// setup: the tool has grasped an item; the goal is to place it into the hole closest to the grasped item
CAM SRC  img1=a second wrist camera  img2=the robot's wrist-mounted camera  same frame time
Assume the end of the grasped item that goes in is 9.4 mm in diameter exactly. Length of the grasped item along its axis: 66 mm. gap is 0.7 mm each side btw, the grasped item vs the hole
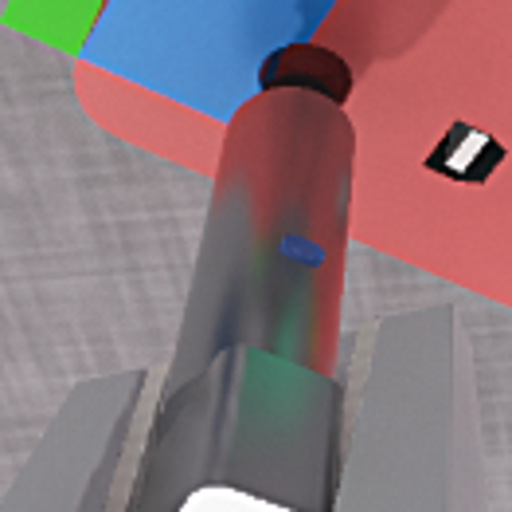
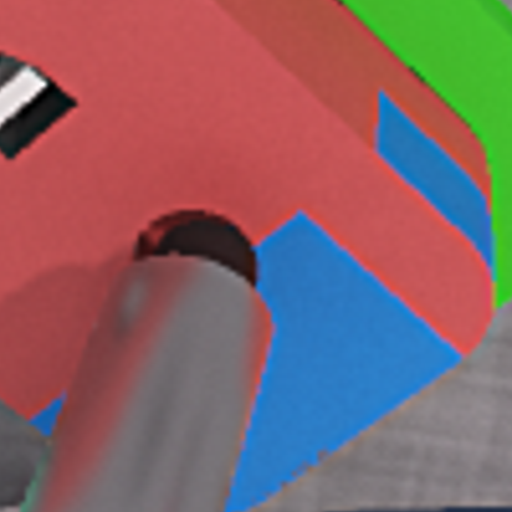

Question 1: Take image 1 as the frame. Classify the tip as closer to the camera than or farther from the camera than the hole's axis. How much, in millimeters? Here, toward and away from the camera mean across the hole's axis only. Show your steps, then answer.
Image 1: tip at [296, 105], hole at [305, 80]
Image 2: tip at [207, 259], hole at [194, 262]
Let g be the gap along the axis, d the offset away from image 1's camera, and s the offset to the right in image 1
s ≈ -0.4 mm
In image 1 it looks 3.0 mm out along the axis: 0.65 g + 0.76 d = 3.0
In image 2 it looks -0.5 mm out along the axis: 0.58 g - 0.77 d - 0.26 s = -0.5
Solving: g = 2.0 mm, d = 2.3 mm
Answer: 2.3 mm farther
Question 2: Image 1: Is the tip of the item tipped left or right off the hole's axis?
Left
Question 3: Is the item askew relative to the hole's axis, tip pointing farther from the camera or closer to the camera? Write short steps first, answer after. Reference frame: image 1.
If it were straight, the item would be seen about 42° from end-on
It's seen about 32° from end-on
Its back end leans 42 - 32 = 10° closer to the camera, so its tip points farther from the camera
Answer: Farther
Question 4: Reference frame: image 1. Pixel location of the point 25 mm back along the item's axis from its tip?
[275, 239]
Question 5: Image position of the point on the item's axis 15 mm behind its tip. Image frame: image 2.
[167, 382]
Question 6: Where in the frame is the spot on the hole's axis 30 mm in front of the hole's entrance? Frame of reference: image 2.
[147, 494]
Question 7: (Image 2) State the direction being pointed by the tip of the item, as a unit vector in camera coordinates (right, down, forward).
[0.11, -0.56, 0.82]
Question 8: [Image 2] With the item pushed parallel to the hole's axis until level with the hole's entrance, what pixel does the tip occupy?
[210, 246]
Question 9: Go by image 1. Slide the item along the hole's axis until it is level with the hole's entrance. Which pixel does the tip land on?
[298, 94]
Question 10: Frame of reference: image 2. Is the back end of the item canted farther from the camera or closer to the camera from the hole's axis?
Farther
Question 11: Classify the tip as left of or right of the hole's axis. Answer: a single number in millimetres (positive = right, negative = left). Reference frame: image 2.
1.1
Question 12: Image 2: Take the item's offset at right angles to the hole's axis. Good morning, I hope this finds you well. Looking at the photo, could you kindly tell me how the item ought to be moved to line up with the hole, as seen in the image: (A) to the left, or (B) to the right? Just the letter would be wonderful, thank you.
A
